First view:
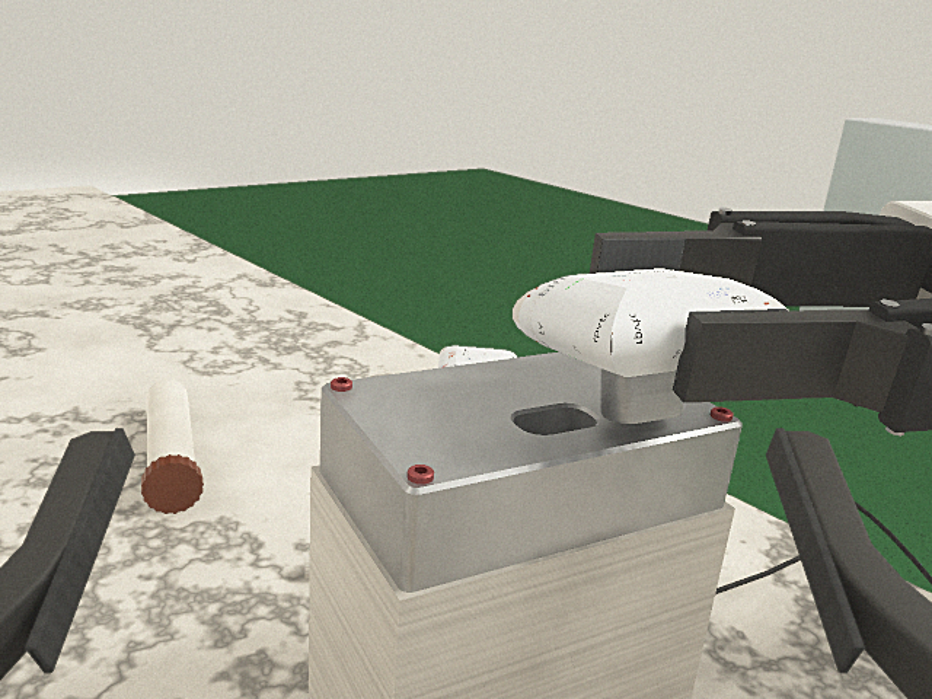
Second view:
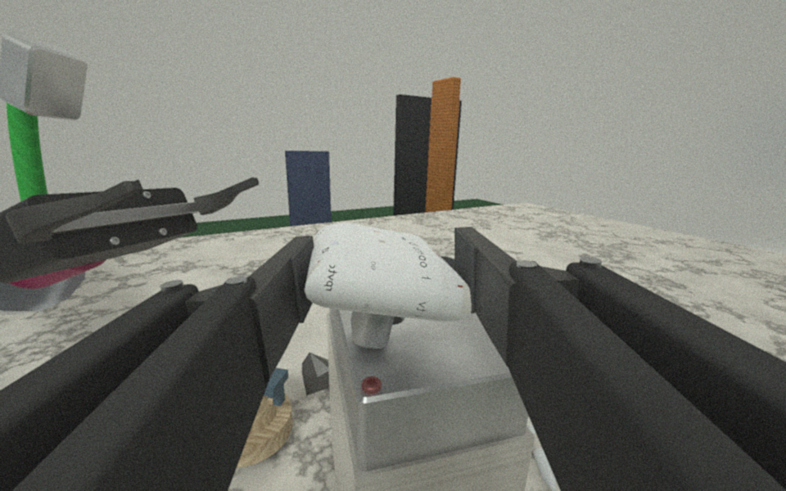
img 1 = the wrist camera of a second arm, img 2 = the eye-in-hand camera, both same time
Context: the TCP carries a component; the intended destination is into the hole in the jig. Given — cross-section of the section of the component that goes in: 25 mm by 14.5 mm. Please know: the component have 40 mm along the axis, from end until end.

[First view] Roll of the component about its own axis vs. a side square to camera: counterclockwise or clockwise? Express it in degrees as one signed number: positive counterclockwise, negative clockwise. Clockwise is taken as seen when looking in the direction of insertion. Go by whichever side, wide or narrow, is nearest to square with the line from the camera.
35
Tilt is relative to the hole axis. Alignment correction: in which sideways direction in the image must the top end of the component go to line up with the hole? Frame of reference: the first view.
Right
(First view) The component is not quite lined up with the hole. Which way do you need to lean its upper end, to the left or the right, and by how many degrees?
To the right, 8°
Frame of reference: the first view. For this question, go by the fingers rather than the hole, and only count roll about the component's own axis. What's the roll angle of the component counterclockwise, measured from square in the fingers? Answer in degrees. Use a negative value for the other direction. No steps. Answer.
9
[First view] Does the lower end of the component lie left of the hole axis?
No
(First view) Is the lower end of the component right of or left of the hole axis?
Right
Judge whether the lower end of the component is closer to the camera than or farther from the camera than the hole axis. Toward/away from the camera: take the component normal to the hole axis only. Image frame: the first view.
Farther
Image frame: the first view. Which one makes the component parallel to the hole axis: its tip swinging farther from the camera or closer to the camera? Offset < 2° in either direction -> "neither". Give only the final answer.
Farther
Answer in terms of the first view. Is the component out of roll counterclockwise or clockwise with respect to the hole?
Clockwise
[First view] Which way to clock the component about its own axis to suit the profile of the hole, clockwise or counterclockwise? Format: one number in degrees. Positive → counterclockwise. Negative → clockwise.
6
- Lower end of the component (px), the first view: (642, 414)
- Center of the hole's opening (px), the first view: (555, 418)
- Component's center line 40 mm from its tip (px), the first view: (645, 278)
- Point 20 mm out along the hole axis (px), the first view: (564, 355)
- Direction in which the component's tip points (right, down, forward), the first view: [0.02, 0.98, 0.21]
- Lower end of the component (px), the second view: (368, 332)
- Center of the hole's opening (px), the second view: (383, 310)
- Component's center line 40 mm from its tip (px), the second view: (388, 239)
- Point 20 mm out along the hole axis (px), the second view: (384, 272)
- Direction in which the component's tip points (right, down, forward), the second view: [-0.21, 0.95, 0.23]
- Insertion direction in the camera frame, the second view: [-0.02, 0.95, 0.30]
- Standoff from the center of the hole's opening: 3.4 mm
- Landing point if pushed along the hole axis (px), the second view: (368, 339)
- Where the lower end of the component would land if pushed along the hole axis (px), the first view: (640, 424)
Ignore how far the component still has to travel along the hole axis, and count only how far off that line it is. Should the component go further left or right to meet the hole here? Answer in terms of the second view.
right
